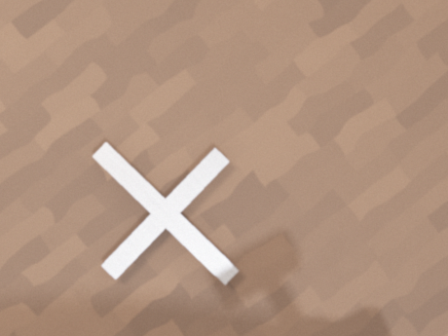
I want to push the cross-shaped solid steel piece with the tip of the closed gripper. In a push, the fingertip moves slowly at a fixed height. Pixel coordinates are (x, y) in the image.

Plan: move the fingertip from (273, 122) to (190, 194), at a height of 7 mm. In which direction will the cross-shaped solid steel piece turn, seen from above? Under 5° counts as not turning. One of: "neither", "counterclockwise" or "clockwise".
neither
